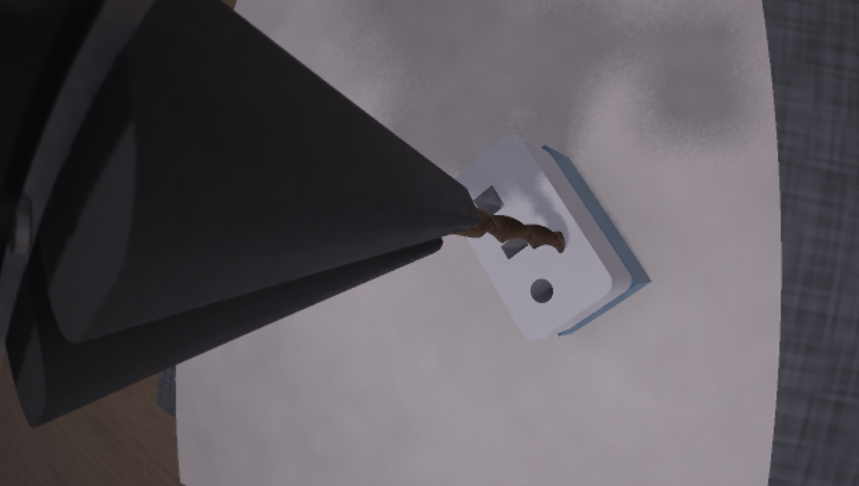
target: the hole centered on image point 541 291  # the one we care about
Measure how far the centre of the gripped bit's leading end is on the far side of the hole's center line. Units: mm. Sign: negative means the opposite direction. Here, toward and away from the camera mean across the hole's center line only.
-10.5
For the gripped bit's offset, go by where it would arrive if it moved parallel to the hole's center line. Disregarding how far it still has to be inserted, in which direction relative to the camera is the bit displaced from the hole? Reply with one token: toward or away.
toward
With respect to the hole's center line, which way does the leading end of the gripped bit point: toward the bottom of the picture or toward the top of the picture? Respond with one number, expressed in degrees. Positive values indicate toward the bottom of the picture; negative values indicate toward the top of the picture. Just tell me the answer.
3
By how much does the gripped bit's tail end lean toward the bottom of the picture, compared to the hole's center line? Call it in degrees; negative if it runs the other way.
-3
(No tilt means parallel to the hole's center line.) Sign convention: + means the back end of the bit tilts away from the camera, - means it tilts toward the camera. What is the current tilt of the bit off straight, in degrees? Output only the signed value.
+4
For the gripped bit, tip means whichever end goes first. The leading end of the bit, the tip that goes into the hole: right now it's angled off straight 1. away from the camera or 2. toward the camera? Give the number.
2
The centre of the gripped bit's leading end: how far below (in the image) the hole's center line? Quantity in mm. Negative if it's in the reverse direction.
-18.2
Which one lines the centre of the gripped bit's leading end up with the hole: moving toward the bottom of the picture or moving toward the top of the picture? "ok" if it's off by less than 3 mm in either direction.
Down
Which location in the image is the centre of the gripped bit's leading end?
[560, 242]
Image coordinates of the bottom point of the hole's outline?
[541, 303]
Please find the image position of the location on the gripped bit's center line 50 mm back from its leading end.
[485, 225]
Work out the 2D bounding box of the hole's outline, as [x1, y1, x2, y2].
[530, 278, 553, 303]
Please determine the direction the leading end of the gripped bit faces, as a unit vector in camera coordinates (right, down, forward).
[0.43, 0.13, 0.89]
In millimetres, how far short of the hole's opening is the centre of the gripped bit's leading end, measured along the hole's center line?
7.6 mm
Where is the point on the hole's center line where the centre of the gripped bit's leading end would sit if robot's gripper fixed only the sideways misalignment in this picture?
[533, 291]
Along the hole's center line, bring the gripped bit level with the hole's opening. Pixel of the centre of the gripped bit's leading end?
[567, 243]
